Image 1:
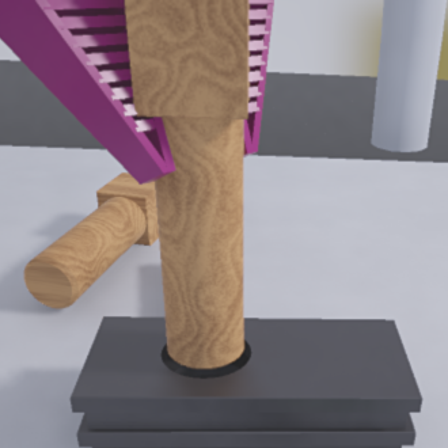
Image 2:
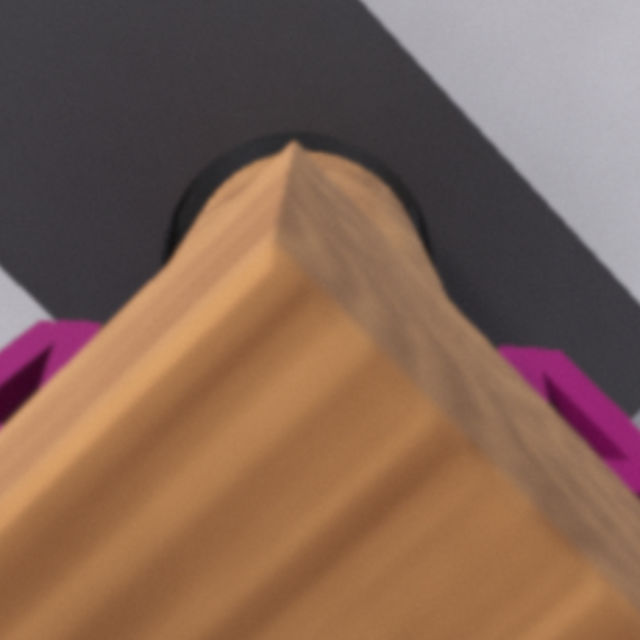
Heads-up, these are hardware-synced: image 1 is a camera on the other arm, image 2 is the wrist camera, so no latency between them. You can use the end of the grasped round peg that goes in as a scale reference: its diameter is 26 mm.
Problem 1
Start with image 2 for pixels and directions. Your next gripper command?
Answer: It's lined up and straight, so guide it straight in.

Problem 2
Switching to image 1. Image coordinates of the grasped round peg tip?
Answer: (206, 351)

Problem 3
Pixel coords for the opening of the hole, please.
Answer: (206, 352)

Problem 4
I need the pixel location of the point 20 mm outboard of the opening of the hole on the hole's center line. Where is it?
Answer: (204, 302)

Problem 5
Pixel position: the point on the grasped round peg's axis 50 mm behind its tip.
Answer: (200, 214)

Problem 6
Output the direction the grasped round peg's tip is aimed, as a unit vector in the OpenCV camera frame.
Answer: [-0.05, 0.85, 0.53]

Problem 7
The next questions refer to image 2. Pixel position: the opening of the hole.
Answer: (297, 269)

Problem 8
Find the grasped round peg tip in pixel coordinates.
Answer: (304, 265)

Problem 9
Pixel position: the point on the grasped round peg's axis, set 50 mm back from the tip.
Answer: (298, 371)

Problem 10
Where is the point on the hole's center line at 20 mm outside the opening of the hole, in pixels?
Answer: (295, 303)

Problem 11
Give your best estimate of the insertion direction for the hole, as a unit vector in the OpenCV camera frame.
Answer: [-0.01, -0.25, 0.97]

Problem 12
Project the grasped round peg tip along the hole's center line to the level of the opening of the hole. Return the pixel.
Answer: (304, 263)

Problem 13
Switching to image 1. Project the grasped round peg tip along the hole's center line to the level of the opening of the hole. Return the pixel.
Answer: (206, 353)

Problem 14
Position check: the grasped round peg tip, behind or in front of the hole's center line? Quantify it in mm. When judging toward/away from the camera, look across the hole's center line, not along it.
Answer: in front, 1.0 mm
